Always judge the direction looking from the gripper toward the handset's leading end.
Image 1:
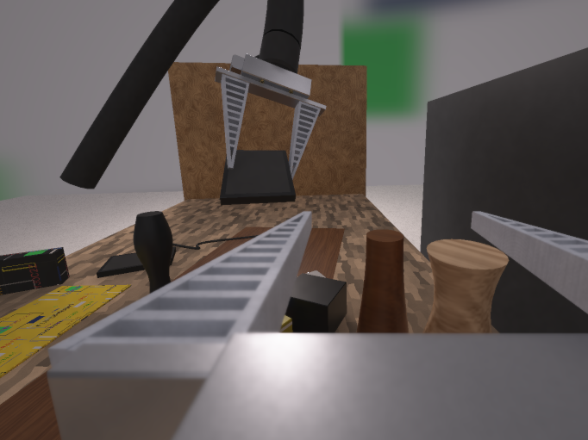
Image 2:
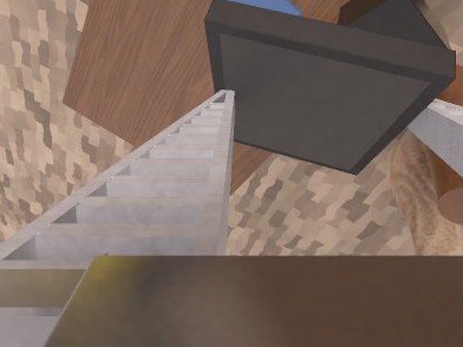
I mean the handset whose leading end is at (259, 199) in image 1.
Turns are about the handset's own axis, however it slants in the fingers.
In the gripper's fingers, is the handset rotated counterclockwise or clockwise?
clockwise
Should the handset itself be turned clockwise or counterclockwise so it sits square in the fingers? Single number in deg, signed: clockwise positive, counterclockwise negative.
-16
